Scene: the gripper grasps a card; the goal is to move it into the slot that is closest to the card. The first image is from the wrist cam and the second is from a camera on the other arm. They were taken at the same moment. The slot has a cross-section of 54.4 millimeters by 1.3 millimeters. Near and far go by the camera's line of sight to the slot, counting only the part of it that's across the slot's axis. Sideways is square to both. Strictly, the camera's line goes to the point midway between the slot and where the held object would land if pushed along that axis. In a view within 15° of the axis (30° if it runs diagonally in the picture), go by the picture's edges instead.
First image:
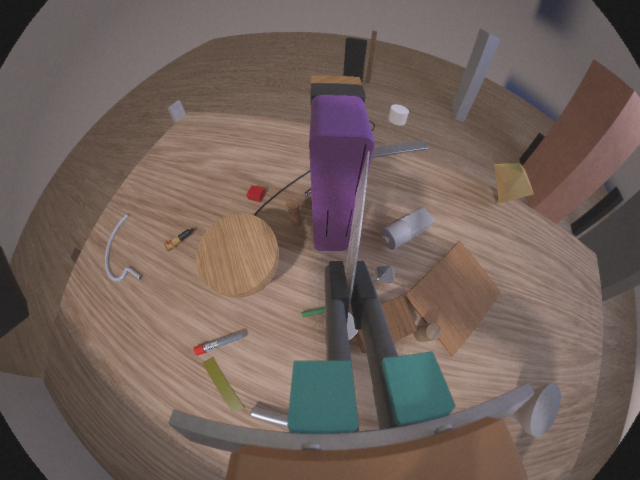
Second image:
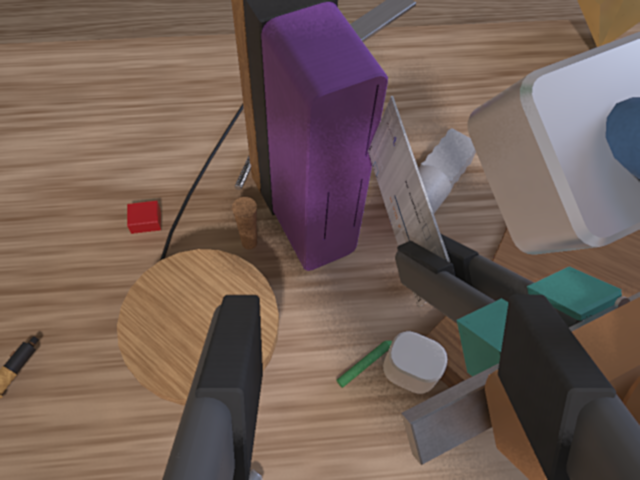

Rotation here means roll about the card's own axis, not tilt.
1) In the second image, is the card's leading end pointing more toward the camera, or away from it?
Away
